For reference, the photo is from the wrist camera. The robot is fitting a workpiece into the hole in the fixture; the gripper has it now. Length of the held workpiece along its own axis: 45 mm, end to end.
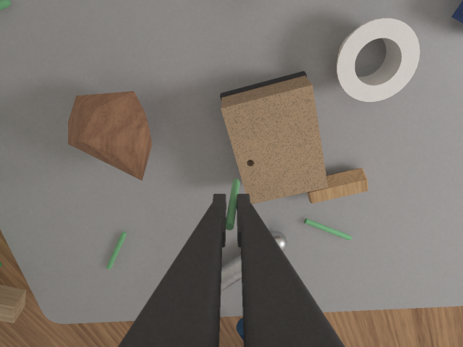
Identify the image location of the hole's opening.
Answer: (250, 163)
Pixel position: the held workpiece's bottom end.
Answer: (236, 180)
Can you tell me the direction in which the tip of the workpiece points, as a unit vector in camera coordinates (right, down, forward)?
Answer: [0.09, -0.48, 0.87]
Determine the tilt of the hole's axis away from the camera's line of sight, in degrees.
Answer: 27.6
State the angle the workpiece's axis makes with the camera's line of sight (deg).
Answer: 30.6
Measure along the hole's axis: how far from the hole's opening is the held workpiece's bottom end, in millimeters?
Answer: 20.1 mm
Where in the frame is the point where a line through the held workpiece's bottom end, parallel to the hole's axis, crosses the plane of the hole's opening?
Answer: (236, 165)
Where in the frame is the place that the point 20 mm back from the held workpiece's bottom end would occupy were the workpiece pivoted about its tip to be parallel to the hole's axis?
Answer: (236, 198)
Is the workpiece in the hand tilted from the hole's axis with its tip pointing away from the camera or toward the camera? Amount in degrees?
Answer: 0.5° away
